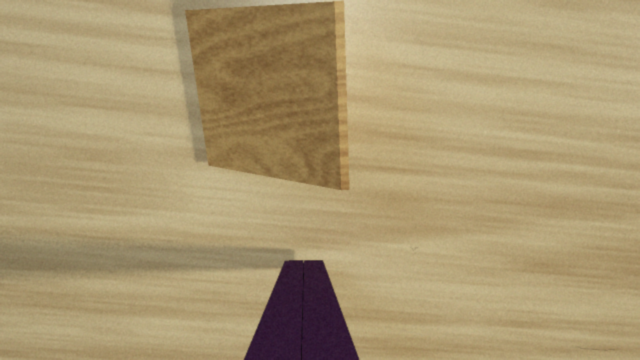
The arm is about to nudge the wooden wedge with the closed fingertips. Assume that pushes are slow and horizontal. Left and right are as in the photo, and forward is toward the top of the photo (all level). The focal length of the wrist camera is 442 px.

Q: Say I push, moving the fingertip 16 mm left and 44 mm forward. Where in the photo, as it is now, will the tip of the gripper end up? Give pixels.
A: [243, 133]

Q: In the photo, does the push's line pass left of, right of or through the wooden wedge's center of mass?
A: Left of it

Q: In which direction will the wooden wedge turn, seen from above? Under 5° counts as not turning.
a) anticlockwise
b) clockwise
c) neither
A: b
